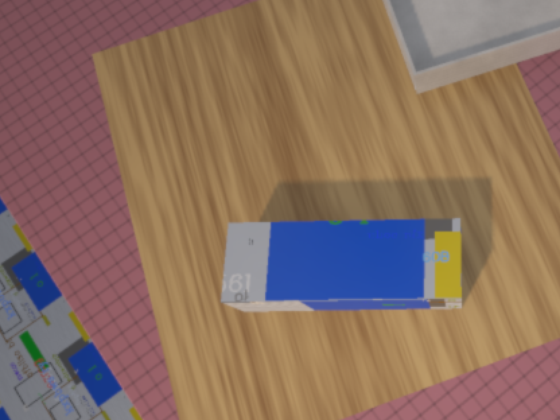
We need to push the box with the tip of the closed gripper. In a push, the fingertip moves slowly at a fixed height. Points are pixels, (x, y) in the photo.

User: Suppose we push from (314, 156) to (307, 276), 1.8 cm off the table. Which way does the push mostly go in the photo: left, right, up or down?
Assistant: down

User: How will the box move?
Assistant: It slides, and turns counterclockwise by about 30° (seen from above).
